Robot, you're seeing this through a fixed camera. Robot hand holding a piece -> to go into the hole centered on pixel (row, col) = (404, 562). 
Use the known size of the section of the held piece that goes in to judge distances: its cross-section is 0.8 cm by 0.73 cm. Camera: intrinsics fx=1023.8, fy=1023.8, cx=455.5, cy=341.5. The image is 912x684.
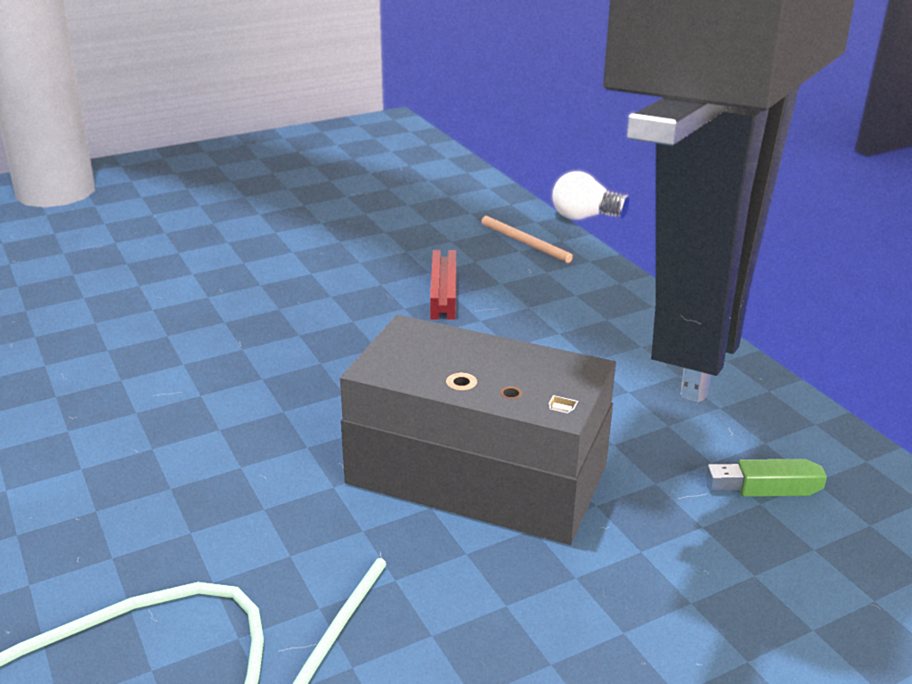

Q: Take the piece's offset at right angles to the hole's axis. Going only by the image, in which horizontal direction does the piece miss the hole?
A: Rightward
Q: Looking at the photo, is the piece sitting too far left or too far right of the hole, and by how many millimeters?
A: Too far right, 43.2 mm
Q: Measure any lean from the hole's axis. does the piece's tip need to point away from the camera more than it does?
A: yes
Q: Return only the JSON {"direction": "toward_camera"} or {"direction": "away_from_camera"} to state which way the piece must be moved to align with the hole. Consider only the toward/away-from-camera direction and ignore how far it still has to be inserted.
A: {"direction": "away_from_camera"}
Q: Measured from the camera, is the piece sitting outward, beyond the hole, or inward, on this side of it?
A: Inward
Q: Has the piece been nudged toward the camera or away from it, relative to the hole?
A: Toward it
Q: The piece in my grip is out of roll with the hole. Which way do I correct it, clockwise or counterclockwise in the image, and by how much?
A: Counterclockwise, by 8°.
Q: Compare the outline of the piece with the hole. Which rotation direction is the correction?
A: Counterclockwise
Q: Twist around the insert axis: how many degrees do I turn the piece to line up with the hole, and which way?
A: 8°, counterclockwise
